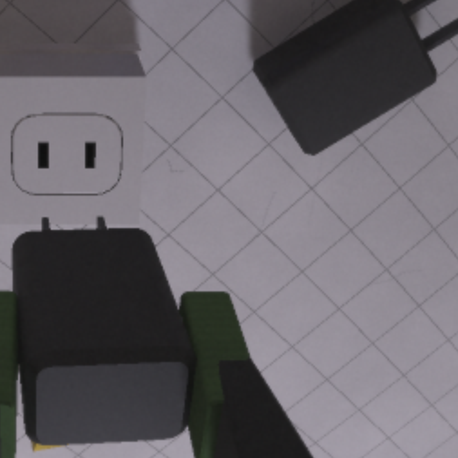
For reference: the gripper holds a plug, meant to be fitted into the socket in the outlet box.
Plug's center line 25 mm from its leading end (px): (84, 283)

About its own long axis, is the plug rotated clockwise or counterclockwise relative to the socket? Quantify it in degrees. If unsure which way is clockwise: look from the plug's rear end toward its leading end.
0°
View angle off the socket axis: 23°

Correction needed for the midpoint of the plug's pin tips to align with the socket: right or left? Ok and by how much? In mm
0.1 mm right

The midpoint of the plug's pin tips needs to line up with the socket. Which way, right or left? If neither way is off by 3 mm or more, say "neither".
neither

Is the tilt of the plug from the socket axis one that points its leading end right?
No

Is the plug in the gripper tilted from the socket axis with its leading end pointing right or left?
Left
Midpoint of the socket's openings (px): (66, 155)

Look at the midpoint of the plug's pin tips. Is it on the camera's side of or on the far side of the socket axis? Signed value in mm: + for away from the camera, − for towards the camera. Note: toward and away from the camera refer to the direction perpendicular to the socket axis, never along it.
+1.8

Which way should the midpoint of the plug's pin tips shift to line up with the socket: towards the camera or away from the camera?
Towards

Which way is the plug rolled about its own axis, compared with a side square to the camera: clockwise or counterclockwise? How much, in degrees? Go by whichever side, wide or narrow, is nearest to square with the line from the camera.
13° clockwise
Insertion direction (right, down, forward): [0.00, -0.57, 0.82]
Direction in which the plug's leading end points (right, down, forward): [-0.07, -0.57, 0.82]
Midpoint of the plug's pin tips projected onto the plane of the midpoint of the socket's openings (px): (66, 161)
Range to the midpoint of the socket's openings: 24.3 cm
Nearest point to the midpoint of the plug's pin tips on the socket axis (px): (72, 221)
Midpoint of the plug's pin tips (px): (72, 228)
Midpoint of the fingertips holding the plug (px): (97, 327)
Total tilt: 4°
